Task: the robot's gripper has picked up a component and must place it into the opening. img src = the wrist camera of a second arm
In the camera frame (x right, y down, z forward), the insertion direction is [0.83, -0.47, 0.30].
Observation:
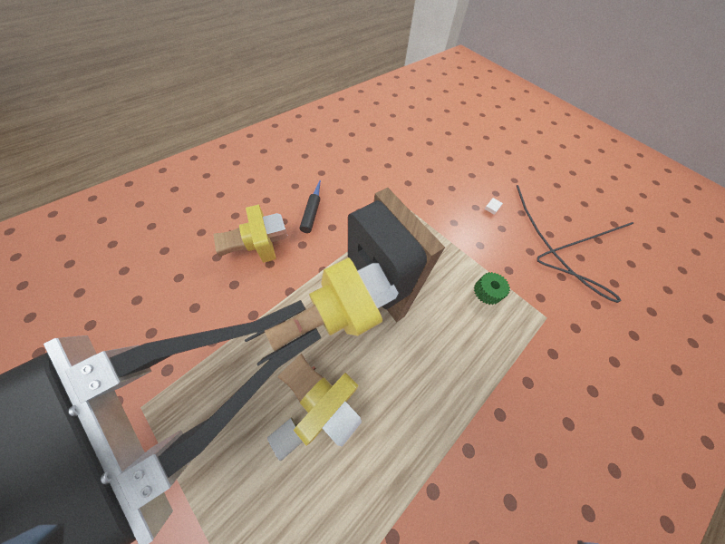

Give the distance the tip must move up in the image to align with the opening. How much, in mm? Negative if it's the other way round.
+18
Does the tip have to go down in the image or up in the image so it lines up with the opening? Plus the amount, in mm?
18 mm up
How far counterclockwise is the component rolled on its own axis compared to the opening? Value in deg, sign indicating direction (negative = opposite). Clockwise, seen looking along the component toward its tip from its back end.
-18
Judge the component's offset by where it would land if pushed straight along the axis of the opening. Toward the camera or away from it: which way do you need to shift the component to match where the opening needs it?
Away
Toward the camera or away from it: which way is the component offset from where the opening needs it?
Toward
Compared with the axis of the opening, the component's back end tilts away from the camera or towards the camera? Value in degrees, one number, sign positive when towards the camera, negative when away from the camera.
-3
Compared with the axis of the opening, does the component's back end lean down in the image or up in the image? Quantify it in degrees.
3° up
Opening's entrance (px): [367, 260]
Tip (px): [384, 280]
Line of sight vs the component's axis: 72°
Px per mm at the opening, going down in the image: 1.3
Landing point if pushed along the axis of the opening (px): [391, 275]
